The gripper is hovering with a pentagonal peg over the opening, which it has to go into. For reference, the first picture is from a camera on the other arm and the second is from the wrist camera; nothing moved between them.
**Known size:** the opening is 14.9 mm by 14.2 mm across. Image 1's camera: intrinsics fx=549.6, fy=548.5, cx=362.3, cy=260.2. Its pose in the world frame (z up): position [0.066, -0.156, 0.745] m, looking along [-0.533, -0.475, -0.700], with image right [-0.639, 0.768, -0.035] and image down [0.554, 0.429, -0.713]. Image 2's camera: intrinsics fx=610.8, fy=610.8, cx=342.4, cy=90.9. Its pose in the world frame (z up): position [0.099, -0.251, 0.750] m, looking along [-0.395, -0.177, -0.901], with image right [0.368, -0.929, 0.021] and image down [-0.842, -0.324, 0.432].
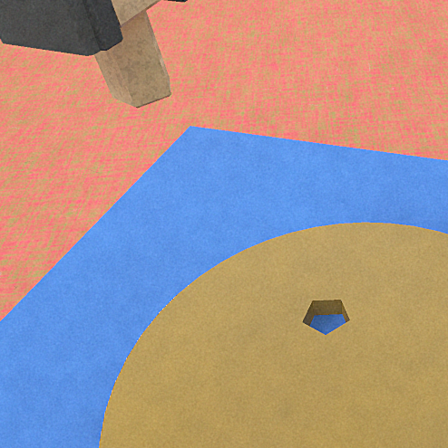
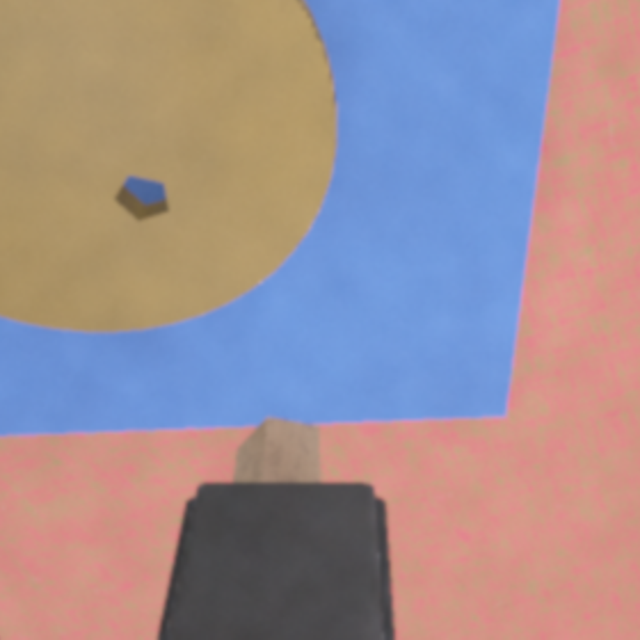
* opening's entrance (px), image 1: [326, 315]
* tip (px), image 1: [145, 93]
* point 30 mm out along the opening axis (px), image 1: [317, 245]
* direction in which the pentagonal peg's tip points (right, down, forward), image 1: [0.07, 0.70, 0.71]
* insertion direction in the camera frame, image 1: [0.03, 0.71, 0.70]
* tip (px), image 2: [283, 442]
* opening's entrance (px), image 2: [142, 198]
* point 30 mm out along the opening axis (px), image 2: [106, 277]
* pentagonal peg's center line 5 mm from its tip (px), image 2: [281, 471]
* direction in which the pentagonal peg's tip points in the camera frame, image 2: [-0.05, -0.40, 0.91]
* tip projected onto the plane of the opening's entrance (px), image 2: [300, 200]
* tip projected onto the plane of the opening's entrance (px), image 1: [210, 284]
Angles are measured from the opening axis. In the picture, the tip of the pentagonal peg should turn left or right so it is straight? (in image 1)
left
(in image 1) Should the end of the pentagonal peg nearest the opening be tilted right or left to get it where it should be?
left
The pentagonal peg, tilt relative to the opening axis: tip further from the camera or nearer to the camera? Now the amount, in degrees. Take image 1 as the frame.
further, 1 deg
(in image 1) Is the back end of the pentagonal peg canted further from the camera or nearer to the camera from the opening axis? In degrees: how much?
nearer, 1 deg
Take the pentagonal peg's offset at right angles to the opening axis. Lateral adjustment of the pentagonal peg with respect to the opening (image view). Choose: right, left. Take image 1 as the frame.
Right
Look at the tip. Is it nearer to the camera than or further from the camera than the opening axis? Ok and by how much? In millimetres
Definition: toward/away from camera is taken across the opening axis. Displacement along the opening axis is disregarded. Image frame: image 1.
further, 25.4 mm
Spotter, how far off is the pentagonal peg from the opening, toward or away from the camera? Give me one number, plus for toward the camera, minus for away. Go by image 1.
-25.4 mm
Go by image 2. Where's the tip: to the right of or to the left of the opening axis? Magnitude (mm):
right, 40.8 mm
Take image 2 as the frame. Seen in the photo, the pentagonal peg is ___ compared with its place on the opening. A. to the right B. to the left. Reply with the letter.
A
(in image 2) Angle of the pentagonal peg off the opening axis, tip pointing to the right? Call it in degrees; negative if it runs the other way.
-1
